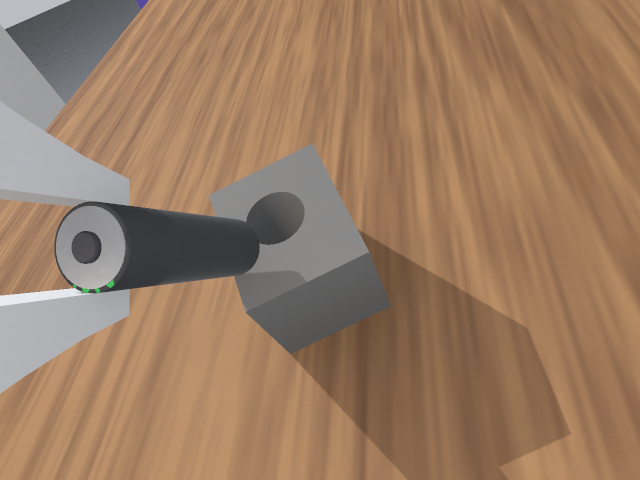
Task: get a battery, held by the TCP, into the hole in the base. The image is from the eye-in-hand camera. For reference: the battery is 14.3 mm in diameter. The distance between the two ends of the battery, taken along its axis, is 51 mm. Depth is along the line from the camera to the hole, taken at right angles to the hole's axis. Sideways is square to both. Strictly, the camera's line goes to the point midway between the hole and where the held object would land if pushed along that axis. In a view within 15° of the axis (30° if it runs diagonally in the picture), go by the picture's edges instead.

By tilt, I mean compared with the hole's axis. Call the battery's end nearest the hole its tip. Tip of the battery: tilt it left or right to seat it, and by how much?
Left by 17.7°

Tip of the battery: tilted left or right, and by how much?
Right by 17.7°

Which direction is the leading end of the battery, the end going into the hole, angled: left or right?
right

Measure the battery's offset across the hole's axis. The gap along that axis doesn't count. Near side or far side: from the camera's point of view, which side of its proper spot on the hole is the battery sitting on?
Near side

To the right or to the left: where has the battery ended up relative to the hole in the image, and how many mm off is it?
To the left, 13 mm

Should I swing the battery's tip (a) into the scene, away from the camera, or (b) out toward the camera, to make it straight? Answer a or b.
b

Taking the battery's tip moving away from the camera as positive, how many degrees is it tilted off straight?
23.3°
